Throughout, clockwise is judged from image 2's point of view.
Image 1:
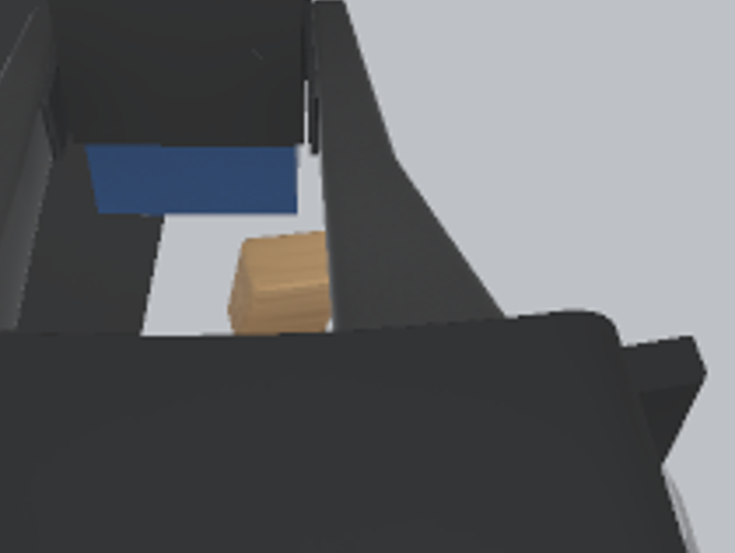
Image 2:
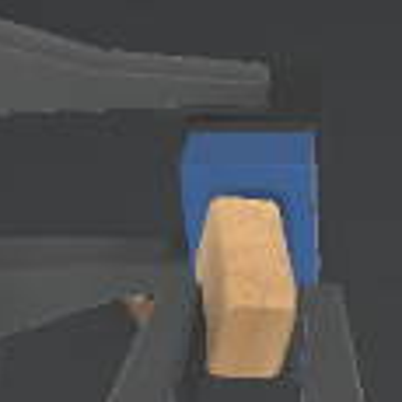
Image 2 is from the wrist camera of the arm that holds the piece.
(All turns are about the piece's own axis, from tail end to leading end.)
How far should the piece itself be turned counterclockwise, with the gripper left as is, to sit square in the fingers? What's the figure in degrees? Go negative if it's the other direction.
17

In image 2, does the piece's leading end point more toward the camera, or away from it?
Away

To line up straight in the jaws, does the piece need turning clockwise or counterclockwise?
Counterclockwise
